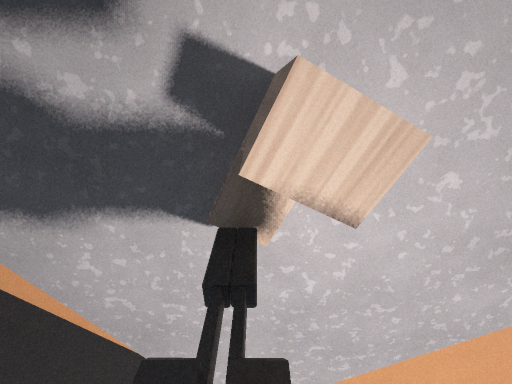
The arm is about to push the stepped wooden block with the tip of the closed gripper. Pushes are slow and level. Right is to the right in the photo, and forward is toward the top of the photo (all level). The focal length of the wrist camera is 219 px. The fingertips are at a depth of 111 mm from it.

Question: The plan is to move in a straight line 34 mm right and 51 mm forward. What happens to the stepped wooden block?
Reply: It slides, and turns counterclockwise by about 25° (seen from above).

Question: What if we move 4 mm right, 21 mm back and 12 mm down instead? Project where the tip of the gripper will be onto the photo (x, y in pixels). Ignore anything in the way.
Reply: (246, 254)

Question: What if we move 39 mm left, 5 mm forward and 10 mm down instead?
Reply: (166, 217)

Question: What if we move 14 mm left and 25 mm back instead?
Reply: (214, 274)

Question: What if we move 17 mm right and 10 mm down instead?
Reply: (271, 226)
